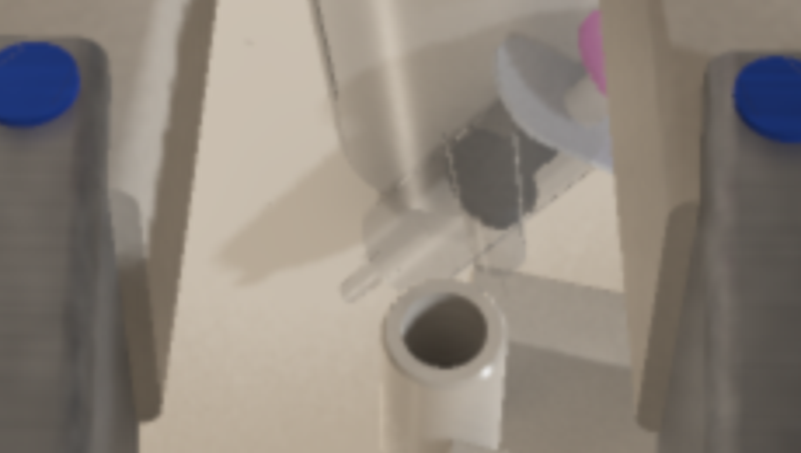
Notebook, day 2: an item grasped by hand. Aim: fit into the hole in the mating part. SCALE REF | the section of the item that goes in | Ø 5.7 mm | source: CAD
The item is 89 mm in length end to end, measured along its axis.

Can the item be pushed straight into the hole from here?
Not yet. Swing the item's back end 8.3° right, pivoting on its tip. Shift the item 4.2 mm left. Then guide it straight in.
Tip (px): (498, 254)
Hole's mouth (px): (444, 329)
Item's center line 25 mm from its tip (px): (465, 40)
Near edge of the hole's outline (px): (441, 368)
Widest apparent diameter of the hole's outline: 87 px
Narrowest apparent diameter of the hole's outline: 76 px
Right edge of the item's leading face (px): (526, 254)
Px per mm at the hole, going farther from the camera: 10.3
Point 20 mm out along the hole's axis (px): (451, 181)

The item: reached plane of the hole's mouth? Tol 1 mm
No
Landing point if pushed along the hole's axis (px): (493, 329)
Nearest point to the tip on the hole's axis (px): (447, 255)
